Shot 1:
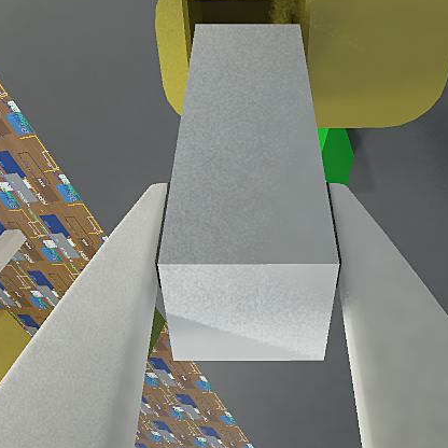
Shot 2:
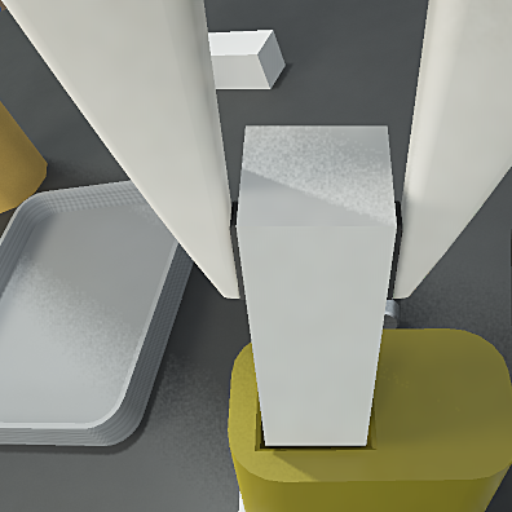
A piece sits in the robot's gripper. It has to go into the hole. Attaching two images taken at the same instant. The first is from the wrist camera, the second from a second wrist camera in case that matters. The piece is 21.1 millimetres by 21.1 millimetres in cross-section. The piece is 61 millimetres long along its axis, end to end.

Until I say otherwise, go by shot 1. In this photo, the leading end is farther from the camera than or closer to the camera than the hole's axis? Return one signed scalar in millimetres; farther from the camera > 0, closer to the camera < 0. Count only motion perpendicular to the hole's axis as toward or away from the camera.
2.4
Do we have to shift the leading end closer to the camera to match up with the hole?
yes
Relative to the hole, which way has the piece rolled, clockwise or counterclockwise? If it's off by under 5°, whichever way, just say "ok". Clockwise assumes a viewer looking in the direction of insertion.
ok
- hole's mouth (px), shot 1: (247, 54)
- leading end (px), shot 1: (247, 69)
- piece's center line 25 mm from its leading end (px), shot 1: (248, 141)
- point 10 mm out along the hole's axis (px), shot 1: (247, 78)
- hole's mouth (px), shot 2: (315, 398)
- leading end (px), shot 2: (315, 402)
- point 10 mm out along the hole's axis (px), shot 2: (315, 373)
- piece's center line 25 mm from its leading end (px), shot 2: (315, 332)
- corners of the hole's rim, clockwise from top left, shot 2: (262, 355), (366, 353), (372, 445), (259, 447)
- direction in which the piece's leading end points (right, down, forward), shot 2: [0.00, 0.54, 0.84]
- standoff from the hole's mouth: 2.2 mm
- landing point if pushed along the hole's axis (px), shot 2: (315, 407)
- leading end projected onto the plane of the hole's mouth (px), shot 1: (247, 63)
